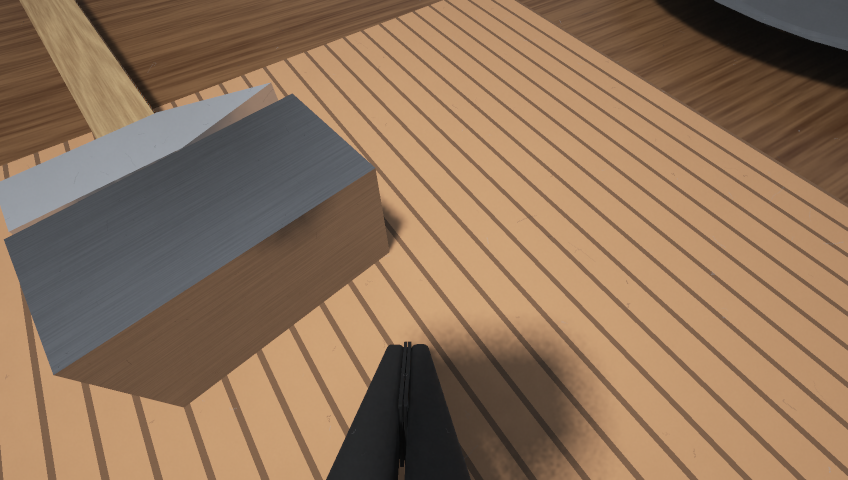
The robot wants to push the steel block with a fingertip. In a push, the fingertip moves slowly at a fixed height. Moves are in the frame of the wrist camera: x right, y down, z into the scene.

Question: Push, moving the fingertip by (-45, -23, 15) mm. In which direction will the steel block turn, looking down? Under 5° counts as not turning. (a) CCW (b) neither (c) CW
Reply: b

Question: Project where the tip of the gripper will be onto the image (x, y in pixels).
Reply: (280, 285)
